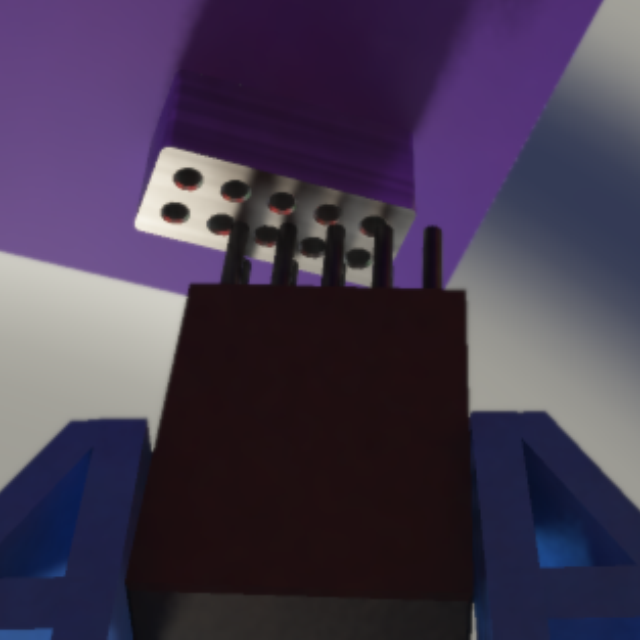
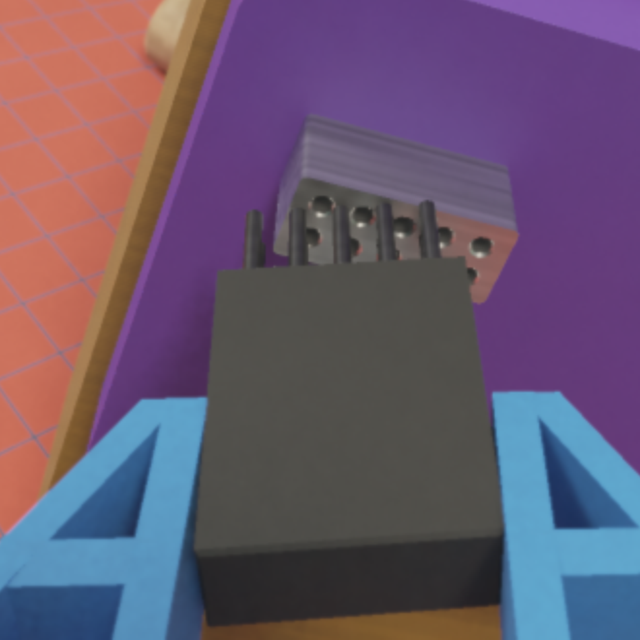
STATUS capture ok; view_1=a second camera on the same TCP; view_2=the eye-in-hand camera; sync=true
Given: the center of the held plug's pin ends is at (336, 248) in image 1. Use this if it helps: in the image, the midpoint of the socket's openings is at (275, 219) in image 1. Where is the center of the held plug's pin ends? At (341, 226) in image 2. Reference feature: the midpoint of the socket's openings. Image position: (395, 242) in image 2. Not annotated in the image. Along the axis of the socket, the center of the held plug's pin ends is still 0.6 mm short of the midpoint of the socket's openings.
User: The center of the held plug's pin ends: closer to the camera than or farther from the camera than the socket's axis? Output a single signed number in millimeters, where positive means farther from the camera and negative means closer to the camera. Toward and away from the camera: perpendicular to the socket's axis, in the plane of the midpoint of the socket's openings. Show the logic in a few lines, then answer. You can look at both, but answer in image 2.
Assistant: Image 2: tip at (341, 226), socket at (395, 242)
Image 1: tip at (336, 248), socket at (275, 219)
Let g be the gap along the axis, d the offset away from image 2's camera, and s the offset to the right in image 2
s ≈ -4.5 mm
In image 2 it looks -1.4 mm out along the axis: 0.67 g + 0.74 d + 0.02 s = -1.4
In image 1 it looks 1.8 mm out along the axis: 0.71 g - 0.7 d + 0.06 s = 1.8
Solving: g = 0.6 mm, d = -2.3 mm
Answer: -2.3
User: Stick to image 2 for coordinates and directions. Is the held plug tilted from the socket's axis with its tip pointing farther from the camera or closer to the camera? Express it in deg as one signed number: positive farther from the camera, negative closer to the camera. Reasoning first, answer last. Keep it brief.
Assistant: Tip at (341, 226)
30 mm back along its center line: (353, 580)
If it were straight, that would be at (330, 564)
The difference has a component of 17.8 px farther from the camera
At about 10.52 px/mm, that's 17.8 / 10.52 = 1.7 mm
Its tail end leans asin(1.7 / 30) = 3° that way, so its tip points closer to the camera
Answer: -3
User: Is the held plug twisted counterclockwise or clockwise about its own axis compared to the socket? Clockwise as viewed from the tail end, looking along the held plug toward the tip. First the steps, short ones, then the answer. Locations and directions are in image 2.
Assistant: Across its tip, its midline runs from (247, 232) to (434, 221)
Matched to the socket, that would run from (251, 207) to (428, 245)
So it's rolled about 20° counterclockwise
Answer: counterclockwise
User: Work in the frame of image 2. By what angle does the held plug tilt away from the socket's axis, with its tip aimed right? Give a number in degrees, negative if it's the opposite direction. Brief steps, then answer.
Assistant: Tip at (341, 226)
30 mm back along its center line: (353, 580)
If it were straight, that would be at (330, 564)
The difference has a component of 22.0 px right
At about 16.53 px/mm, that's 22.0 / 16.53 = 1.3 mm
Its tail end leans asin(1.3 / 30) = 2° that way, so its tip points left
Answer: -2
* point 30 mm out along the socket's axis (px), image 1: (242, 622)
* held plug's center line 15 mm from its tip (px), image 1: (321, 414)
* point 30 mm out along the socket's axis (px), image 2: (404, 577)
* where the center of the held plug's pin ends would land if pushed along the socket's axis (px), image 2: (341, 221)
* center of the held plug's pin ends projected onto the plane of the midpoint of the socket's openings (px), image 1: (336, 242)
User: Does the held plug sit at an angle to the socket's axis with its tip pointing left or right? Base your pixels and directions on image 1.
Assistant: right
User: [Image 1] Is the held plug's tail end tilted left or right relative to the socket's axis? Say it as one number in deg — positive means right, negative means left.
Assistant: -3
